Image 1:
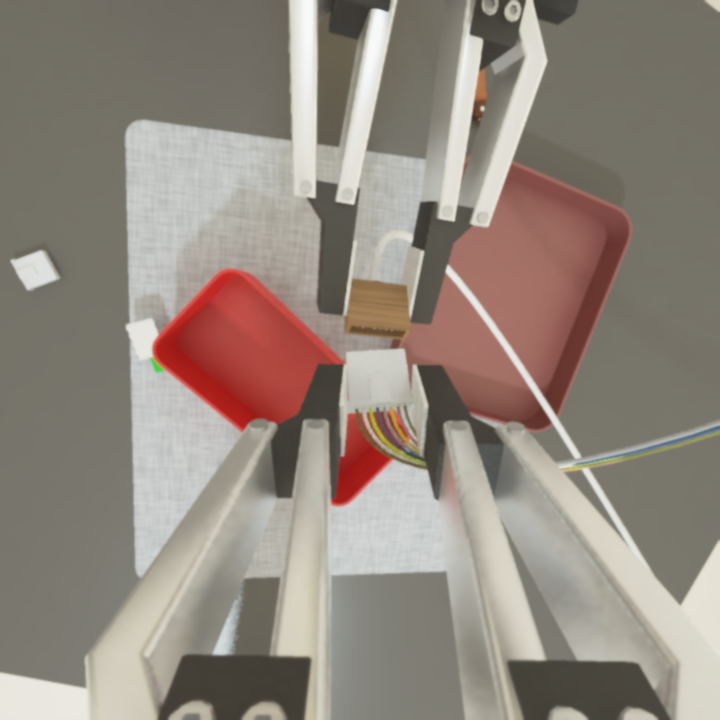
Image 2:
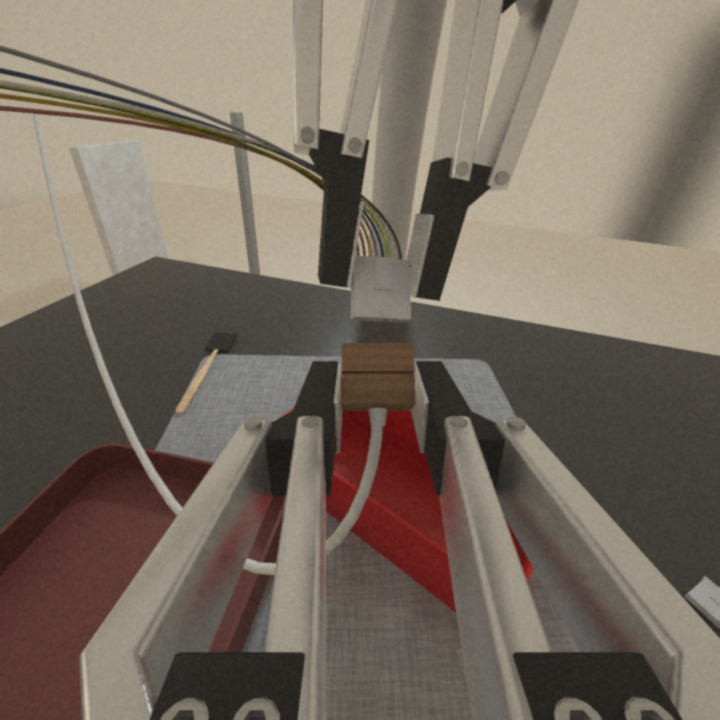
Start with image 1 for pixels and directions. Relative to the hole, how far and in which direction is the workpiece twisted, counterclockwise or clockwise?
It's twisted 13° counterclockwise.

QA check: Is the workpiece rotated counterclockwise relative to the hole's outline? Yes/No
Yes

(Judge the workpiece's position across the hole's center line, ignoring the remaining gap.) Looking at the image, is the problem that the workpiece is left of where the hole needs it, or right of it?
It's left of it.

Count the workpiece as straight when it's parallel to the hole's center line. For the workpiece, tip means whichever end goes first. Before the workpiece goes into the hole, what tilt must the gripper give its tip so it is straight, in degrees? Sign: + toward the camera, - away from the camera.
+8°

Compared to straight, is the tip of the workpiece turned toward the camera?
No

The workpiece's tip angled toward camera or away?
away

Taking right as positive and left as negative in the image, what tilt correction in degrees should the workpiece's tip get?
3°

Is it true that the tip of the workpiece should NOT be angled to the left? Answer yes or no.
yes

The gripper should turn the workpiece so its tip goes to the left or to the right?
So the tip goes to the right.
